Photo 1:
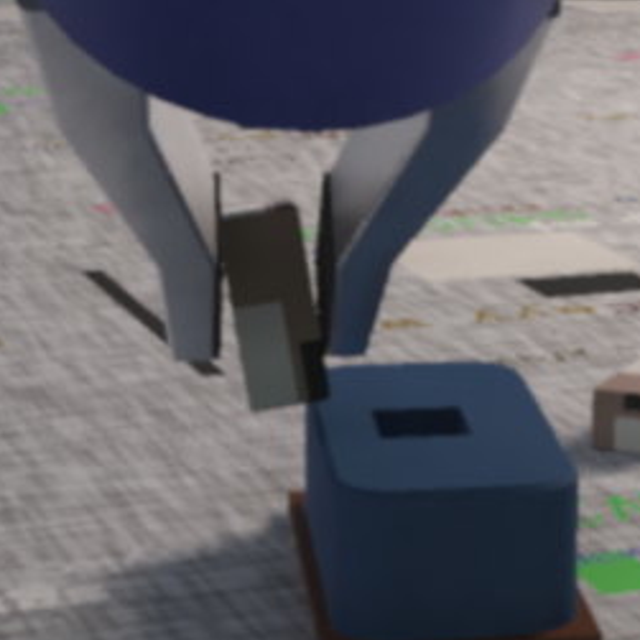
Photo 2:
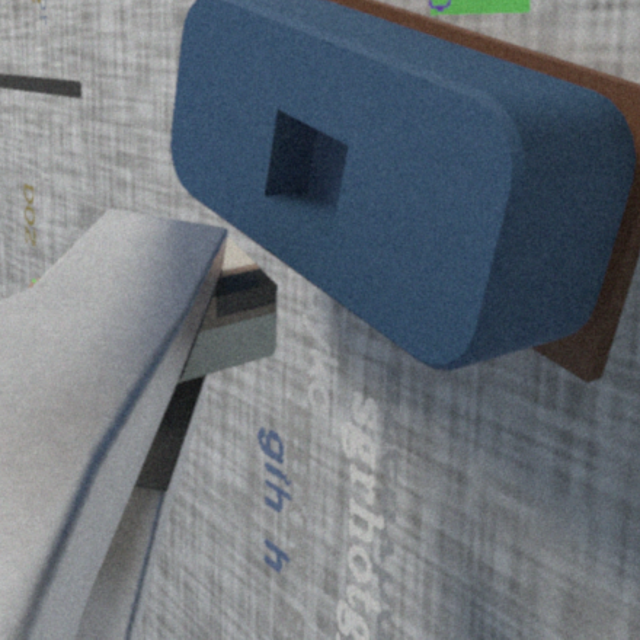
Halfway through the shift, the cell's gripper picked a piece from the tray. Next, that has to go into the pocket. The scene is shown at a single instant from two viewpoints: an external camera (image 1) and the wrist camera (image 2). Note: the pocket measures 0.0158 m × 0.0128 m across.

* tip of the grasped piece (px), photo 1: [288, 400]
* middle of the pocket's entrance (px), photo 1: [420, 422]
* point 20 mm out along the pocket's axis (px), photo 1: [420, 287]
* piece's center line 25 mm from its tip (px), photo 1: [258, 228]
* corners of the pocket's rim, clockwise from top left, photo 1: [370, 409], [459, 406], [472, 434], [380, 438]
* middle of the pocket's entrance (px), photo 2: [303, 172]
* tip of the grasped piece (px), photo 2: [255, 294]
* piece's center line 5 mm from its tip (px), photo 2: [222, 302]
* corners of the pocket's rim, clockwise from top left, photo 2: [277, 108], [348, 145], [331, 239], [264, 196]
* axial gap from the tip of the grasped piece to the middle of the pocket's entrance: 3.6 mm
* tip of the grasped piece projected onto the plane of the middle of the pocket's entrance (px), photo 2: [277, 290]
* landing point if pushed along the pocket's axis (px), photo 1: [289, 424]
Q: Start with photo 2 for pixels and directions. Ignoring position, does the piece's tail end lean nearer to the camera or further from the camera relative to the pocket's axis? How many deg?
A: further, 10.1 degrees
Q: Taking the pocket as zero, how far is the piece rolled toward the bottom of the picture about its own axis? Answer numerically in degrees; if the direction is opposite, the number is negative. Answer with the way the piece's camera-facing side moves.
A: 0.2
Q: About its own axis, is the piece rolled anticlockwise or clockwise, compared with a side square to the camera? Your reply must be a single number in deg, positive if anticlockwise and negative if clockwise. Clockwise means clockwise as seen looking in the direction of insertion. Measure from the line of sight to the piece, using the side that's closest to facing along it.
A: -33.2
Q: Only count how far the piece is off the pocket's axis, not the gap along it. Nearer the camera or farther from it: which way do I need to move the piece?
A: Nearer the camera.
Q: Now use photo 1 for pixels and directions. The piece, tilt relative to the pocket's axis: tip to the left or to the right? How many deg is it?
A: right, 8.9 degrees
